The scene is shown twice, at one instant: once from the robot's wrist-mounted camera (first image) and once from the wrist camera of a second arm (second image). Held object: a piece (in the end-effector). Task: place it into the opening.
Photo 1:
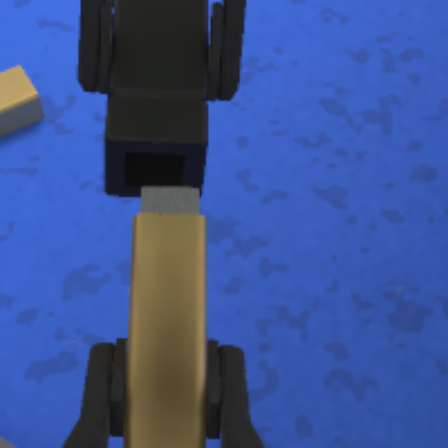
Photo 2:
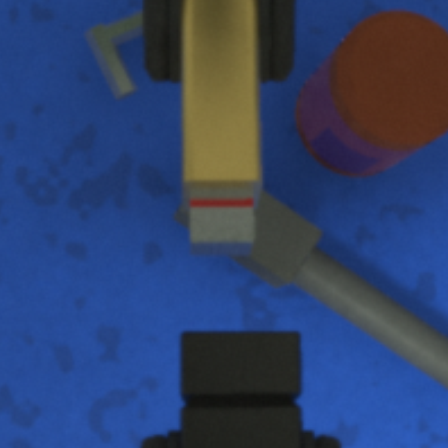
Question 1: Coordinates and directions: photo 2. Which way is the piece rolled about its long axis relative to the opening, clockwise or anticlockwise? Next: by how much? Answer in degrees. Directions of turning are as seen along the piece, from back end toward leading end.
2° anticlockwise
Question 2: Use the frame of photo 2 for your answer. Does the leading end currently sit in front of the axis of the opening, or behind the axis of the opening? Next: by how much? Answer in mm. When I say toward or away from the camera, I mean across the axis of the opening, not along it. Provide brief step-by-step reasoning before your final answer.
Photo 2: leading end at [221, 249], opening at [239, 338]
Photo 1: leading end at [169, 202], opening at [154, 170]
Let g be the gap along the axis, d the offset away from photo 2's camera, and s the offset to the right in photo 2
s ≈ -2.2 mm
In photo 2 it looks 11.5 mm out along the axis: 0.99 g - 0.14 d = 11.5
In photo 1 it looks 4.4 mm out along the axis: 0.81 g + 0.59 d - 0.01 s = 4.4
Solving: g = 10.6 mm, d = -7.1 mm
So: 7.1 mm in front
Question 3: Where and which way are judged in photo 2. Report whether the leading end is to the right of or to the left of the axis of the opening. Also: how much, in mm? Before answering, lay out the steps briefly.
Leading end at [221, 249], opening at [239, 338]
Gap along the axis ≈ 10.6 mm
Pushed straight in, it lands at [221, 331]
Its miss has a component of 17.4 px to the left
Scale that way ≈ 7.76 px/mm
Offset = 17.4 / 7.76 = 2.2 mm
So: 2.2 mm left
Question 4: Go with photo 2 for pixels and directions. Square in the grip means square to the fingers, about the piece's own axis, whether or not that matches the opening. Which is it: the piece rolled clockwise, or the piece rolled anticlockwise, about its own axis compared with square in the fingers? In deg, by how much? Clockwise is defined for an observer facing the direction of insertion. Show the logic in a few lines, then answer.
Across its leading end, its midline runs from [190, 249] to [252, 248]
Square in the fingers, that would run from [190, 249] to [252, 248]
So it's rolled about 0°
So: 0°
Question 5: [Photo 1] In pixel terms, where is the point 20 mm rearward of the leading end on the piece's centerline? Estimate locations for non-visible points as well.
[167, 328]
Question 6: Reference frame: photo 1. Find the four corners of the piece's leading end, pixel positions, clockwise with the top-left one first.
[141, 185], [198, 186], [197, 218], [142, 217]
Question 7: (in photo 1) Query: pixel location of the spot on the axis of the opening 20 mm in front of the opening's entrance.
[149, 284]
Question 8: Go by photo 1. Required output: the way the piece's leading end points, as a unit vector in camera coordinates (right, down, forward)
[0.03, -0.81, 0.59]
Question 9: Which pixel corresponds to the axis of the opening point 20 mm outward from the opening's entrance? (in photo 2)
[238, 193]
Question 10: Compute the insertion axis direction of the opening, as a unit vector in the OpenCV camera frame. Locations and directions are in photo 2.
[0.01, 0.98, -0.19]
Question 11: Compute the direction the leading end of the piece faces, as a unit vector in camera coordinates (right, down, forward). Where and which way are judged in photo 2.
[0.02, 0.98, -0.19]
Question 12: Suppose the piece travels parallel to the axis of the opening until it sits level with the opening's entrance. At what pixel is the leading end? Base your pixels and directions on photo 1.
[171, 143]
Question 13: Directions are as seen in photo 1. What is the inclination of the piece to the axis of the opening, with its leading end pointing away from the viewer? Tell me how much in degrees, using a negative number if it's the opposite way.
0
